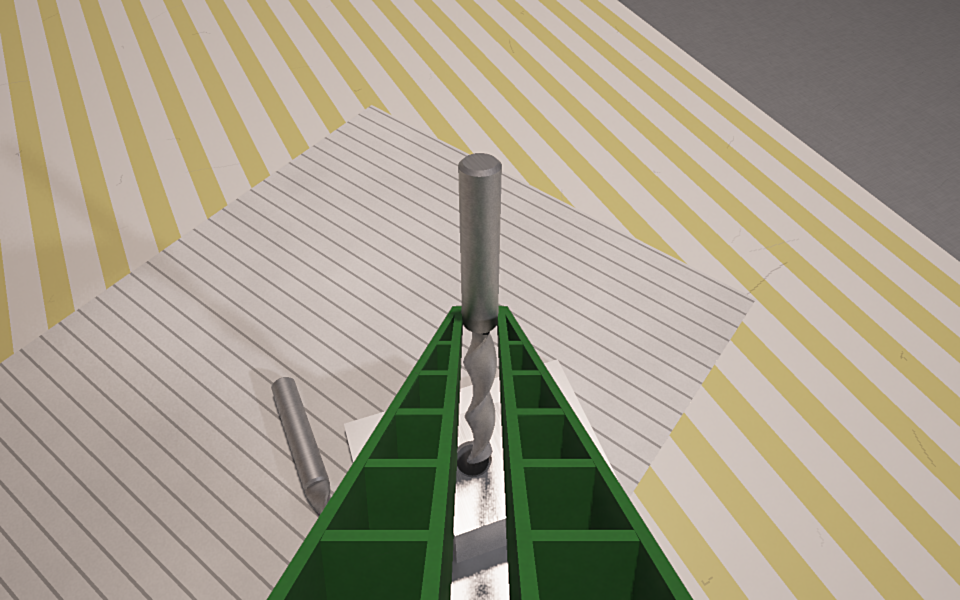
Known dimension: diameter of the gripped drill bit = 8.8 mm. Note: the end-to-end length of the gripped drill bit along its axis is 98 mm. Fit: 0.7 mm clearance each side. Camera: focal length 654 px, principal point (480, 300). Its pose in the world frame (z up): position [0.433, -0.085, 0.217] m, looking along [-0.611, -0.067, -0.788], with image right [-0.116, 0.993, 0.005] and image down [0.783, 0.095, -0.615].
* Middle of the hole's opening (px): (472, 458)
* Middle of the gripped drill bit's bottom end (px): (479, 455)
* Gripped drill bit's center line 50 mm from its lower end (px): (479, 335)
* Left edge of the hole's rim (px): (455, 458)
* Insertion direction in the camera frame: [-0.01, 0.62, 0.79]
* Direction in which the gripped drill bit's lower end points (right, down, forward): [0.00, 0.75, 0.66]
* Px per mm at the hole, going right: 3.3
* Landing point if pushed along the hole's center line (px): (479, 460)
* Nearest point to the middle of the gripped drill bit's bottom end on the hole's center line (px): (472, 453)
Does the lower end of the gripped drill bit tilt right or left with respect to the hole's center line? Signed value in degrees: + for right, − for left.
0
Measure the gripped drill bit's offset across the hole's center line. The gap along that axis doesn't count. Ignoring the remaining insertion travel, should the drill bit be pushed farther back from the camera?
Yes.
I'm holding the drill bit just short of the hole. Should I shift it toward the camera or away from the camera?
I should shift it away from the camera.
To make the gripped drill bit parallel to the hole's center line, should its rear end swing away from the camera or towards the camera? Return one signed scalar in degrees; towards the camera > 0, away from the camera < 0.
11
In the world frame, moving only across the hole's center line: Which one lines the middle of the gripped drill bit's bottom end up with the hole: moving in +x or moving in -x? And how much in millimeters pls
-x, 0.4 mm
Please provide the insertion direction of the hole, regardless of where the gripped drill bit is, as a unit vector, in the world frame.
[0.00, 0.00, -1.00]
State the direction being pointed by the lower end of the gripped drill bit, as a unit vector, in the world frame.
[0.19, 0.03, -0.98]
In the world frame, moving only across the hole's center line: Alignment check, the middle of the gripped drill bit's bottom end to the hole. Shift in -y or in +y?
-y
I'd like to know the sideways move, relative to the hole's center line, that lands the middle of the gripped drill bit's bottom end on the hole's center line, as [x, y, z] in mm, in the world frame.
[-0.4, -2.4, 0.0]
